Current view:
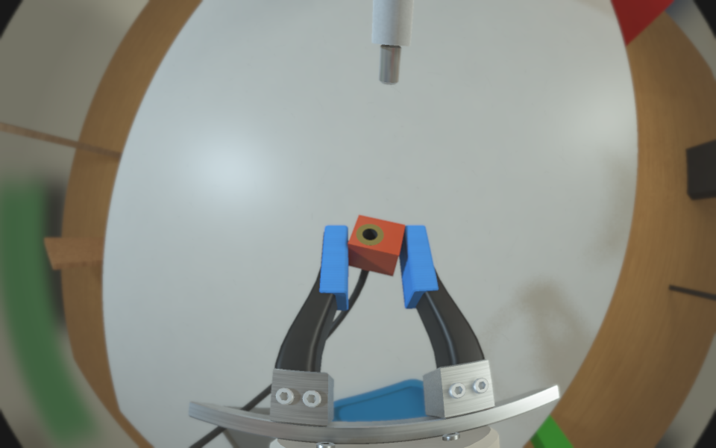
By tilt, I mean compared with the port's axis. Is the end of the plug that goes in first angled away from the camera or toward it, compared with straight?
toward

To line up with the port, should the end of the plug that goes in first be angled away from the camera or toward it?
away

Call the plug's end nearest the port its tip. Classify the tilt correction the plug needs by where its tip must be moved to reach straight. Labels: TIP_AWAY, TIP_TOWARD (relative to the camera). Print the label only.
TIP_AWAY

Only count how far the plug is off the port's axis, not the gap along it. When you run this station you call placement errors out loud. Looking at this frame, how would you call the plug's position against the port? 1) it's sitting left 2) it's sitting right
2

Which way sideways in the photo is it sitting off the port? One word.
right

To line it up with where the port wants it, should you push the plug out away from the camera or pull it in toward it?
Pull in

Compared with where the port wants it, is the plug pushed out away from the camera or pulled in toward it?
Pushed out
